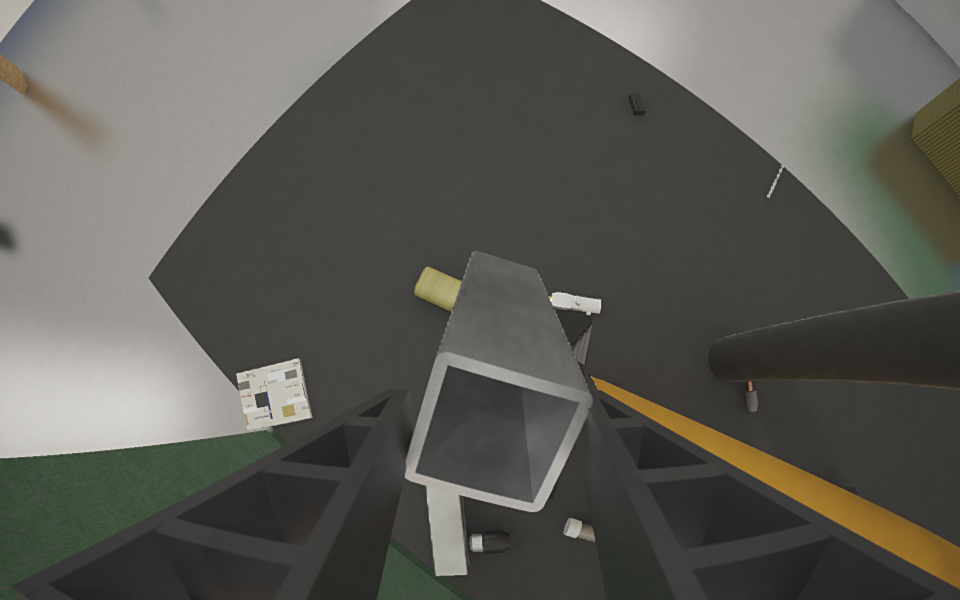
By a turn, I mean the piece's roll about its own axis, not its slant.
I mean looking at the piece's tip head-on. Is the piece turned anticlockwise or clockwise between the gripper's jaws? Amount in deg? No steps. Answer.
Anticlockwise, 17°
